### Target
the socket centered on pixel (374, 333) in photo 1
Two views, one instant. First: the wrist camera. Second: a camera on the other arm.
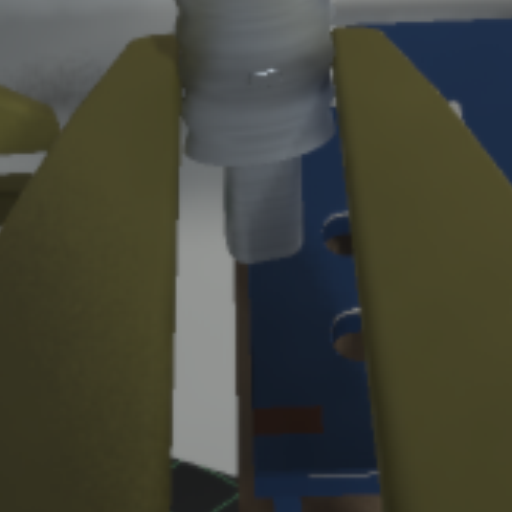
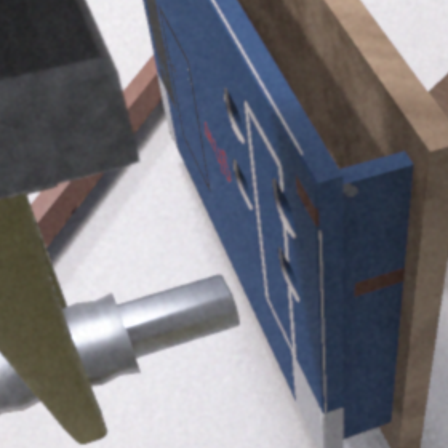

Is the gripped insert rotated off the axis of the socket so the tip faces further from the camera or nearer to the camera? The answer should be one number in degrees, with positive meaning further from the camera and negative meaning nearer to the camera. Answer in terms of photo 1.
0
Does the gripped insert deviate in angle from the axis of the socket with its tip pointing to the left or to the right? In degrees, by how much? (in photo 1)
0°
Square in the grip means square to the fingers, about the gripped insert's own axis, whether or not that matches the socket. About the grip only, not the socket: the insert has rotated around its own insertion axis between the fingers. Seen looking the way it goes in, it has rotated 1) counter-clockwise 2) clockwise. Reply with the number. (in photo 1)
1
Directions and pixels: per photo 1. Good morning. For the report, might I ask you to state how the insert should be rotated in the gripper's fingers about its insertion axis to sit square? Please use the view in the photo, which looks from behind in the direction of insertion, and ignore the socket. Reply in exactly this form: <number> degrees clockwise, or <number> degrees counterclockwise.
11 degrees clockwise
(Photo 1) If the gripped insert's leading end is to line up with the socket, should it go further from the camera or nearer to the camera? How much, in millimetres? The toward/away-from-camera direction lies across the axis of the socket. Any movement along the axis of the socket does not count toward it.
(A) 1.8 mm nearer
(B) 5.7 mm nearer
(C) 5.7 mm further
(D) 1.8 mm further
A
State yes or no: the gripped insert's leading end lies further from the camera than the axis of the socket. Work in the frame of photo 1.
yes
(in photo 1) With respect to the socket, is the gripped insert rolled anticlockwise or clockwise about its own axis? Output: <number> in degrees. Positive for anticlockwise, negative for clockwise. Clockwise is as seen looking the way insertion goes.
11
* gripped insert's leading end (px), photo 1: (264, 241)
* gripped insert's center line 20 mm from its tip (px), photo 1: (258, 107)
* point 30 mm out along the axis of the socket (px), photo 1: (377, 142)
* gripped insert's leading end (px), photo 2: (230, 299)
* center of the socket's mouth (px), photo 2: (283, 208)
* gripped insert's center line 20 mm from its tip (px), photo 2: (96, 340)
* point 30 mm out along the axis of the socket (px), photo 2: (93, 262)
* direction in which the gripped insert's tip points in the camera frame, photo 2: [0.91, -0.32, 0.26]
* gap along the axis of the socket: 13.2 mm
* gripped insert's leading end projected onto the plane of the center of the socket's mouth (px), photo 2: (313, 274)
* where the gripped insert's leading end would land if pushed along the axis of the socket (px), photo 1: (267, 320)
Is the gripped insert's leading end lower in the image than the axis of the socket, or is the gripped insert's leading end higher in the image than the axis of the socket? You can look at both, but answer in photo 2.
lower
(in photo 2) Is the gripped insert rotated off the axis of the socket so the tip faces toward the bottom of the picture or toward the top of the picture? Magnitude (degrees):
0°
